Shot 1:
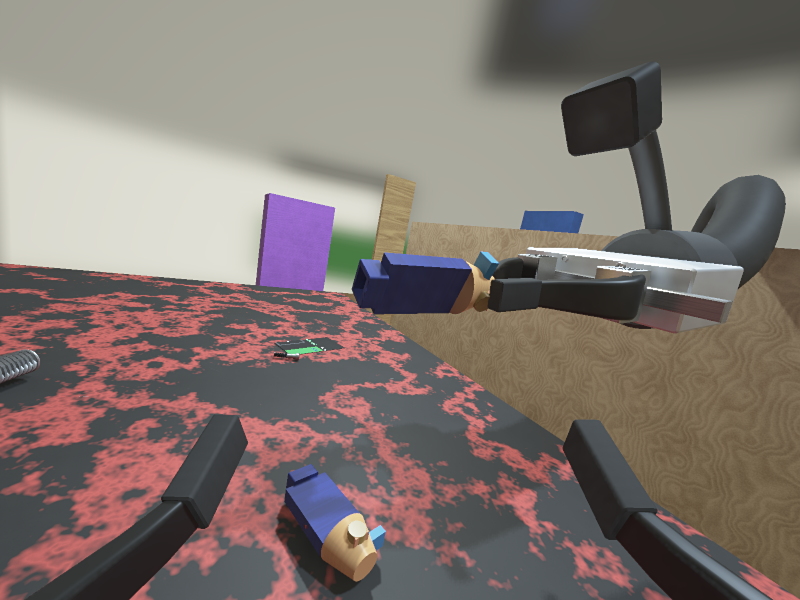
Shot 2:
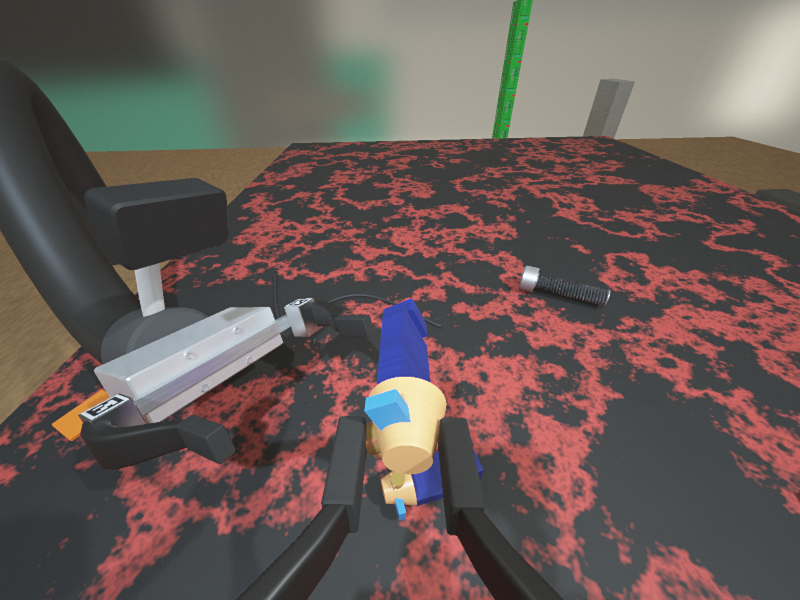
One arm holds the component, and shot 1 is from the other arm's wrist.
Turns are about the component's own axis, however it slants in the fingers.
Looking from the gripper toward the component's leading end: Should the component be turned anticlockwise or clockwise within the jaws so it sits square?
clockwise
